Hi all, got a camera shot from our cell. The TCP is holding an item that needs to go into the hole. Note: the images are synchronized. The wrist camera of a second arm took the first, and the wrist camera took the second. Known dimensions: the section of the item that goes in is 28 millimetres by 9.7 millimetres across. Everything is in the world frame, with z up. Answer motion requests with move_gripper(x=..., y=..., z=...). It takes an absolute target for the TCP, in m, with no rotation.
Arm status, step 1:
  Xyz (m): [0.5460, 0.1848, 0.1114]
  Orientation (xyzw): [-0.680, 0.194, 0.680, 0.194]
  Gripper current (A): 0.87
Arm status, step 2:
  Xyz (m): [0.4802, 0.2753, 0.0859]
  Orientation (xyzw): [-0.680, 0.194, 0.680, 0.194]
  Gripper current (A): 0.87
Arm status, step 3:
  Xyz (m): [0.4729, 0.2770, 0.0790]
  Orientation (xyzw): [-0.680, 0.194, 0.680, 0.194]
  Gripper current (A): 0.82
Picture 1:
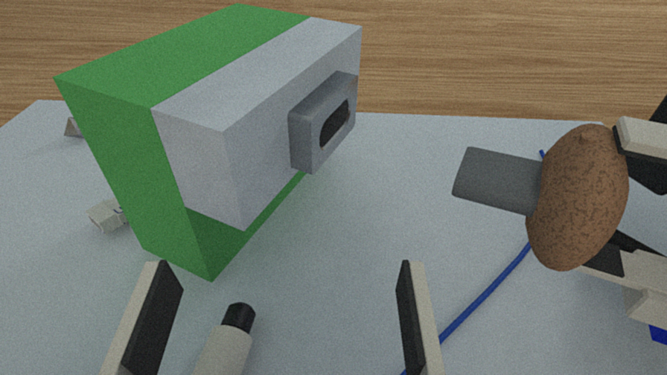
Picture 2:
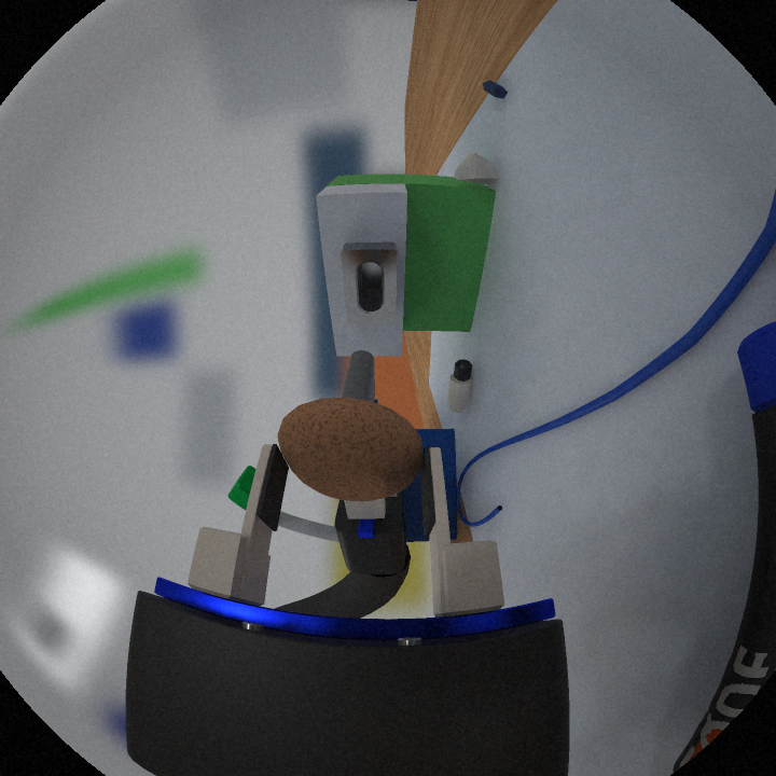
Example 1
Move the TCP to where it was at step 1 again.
move_gripper(x=0.5460, y=0.1848, z=0.1114)

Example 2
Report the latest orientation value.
[-0.680, 0.194, 0.680, 0.194]
